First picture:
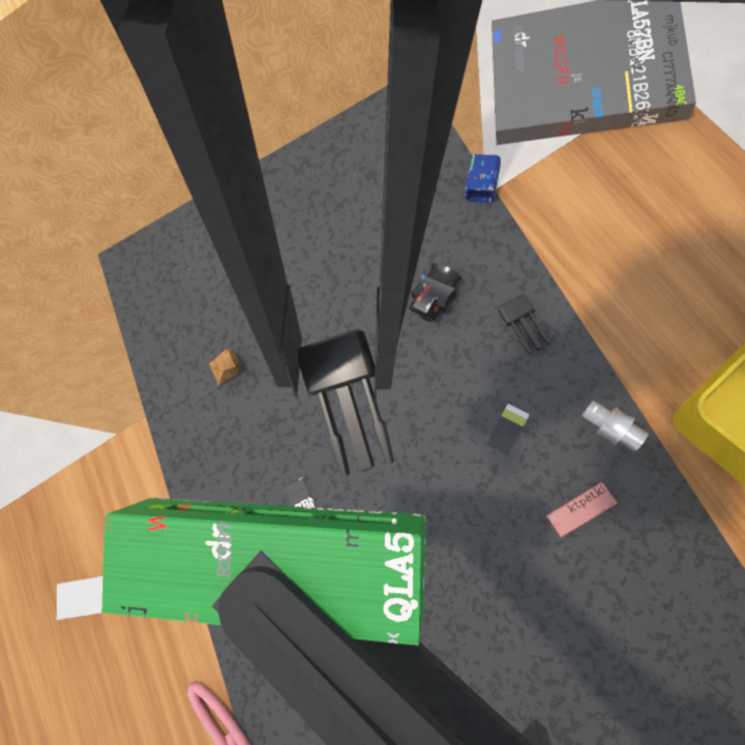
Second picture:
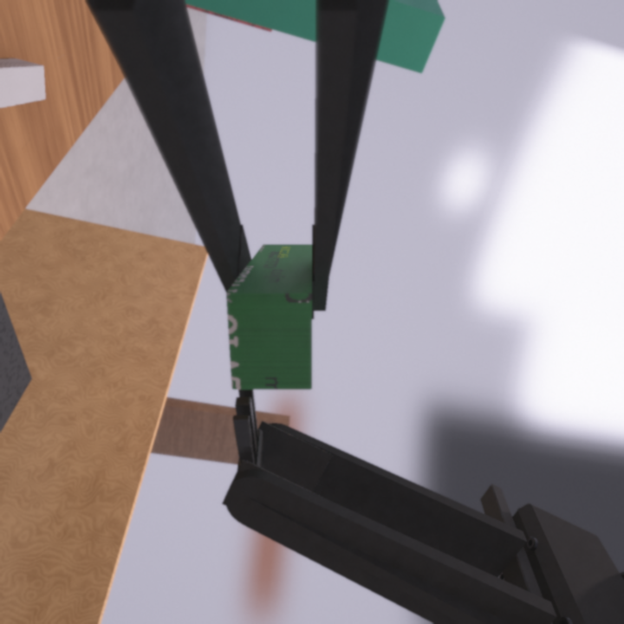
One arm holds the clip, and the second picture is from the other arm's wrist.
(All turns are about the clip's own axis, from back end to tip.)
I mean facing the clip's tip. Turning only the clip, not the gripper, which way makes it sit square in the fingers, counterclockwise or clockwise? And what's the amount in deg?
Clockwise, 11.3°
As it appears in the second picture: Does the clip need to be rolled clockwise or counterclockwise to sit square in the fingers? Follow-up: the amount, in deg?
Clockwise, 11.3°
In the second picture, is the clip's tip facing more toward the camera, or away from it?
Toward
